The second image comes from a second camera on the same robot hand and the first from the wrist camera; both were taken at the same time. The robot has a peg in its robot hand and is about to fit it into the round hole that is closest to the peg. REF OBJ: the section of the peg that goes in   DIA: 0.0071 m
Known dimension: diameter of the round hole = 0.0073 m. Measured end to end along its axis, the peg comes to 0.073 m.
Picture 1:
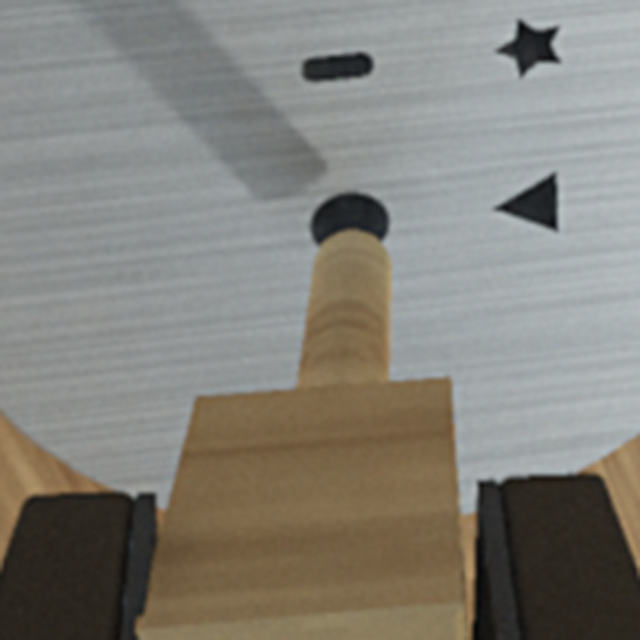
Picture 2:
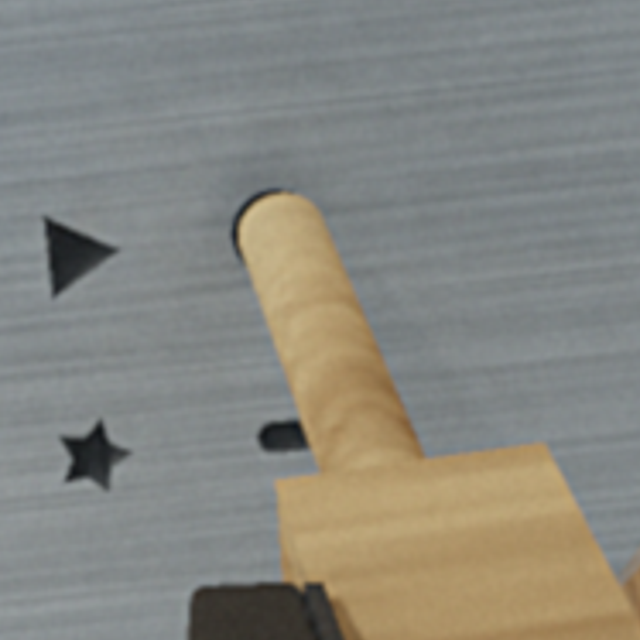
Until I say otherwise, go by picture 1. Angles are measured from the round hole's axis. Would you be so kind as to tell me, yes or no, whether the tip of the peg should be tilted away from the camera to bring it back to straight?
No
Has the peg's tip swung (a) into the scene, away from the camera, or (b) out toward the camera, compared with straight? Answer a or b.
a
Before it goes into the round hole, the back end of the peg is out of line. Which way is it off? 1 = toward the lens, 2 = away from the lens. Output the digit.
1
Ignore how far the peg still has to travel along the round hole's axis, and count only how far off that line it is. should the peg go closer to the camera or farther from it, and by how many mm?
closer to the camera, 0.9 mm
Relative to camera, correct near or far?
Near
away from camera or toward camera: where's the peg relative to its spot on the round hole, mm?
away from camera, 0.9 mm
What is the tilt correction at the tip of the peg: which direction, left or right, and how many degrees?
Left, 3.7°
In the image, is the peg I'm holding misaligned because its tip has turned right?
Yes
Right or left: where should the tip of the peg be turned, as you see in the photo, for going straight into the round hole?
left
